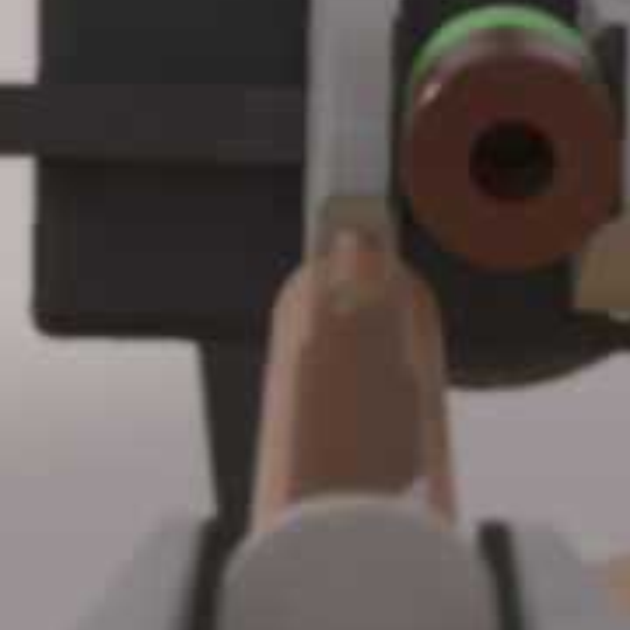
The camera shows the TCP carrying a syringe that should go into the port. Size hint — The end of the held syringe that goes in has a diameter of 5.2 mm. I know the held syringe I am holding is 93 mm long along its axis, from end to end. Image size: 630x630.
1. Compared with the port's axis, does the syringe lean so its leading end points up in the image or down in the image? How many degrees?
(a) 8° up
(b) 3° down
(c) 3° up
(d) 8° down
c

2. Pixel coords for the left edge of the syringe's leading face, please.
[328, 256]

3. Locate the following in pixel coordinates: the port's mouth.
[512, 162]

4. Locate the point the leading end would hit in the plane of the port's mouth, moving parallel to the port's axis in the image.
[364, 196]

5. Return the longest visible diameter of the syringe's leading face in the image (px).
56 px

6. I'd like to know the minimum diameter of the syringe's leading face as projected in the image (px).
53 px

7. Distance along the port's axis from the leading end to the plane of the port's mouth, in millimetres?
Unclear when looking along the axis: probably 13 to 35 mm. A side view would settle it.

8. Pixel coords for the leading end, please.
[356, 256]

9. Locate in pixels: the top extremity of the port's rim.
[513, 119]

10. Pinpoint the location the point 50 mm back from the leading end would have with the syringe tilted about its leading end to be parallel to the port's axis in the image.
[327, 467]

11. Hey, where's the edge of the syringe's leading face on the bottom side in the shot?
[356, 283]

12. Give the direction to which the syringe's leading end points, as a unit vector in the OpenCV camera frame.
[0.00, -0.26, 0.97]

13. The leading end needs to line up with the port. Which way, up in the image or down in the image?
Up

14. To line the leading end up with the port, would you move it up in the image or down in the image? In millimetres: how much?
Up, 3.0 mm

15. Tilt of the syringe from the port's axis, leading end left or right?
Left

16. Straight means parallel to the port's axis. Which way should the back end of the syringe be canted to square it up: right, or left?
It should be canted left.

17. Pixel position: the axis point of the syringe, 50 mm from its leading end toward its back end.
[356, 509]

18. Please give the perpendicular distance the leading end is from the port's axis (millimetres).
12.5 mm
